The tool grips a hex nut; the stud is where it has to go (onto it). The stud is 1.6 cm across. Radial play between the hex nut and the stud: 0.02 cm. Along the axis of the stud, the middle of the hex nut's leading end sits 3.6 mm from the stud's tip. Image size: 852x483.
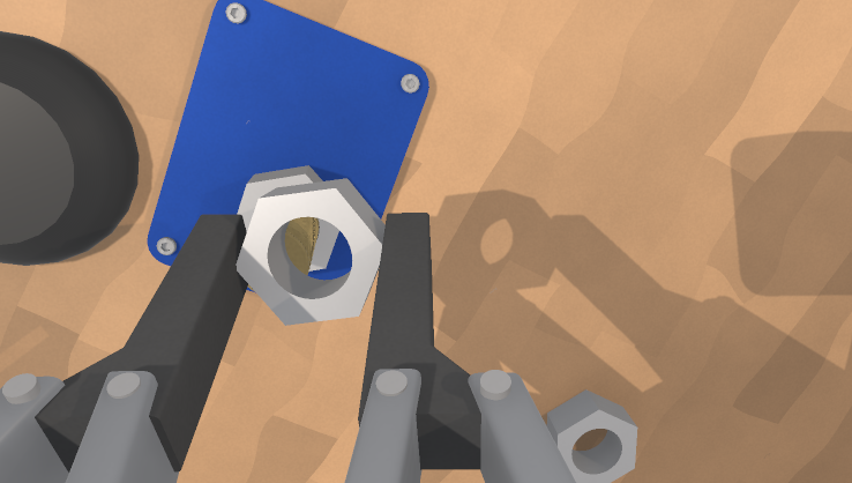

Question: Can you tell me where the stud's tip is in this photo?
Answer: (272, 264)

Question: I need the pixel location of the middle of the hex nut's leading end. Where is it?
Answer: (323, 242)

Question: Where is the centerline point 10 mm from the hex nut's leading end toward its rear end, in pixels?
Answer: (313, 254)

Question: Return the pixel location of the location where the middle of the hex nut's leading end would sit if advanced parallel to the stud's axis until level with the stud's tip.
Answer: (324, 238)

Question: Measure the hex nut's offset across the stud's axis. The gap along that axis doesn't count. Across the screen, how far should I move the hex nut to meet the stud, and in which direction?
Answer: 8.9 mm to the left

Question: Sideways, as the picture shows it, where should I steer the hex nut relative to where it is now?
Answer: Further left

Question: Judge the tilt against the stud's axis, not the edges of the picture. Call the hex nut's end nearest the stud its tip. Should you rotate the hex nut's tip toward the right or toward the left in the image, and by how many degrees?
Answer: Toward the left, 9°

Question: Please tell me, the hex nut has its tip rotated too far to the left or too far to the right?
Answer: Too far to the right.

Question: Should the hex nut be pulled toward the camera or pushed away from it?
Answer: pushed

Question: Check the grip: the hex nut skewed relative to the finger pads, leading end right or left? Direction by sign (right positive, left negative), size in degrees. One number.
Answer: 0
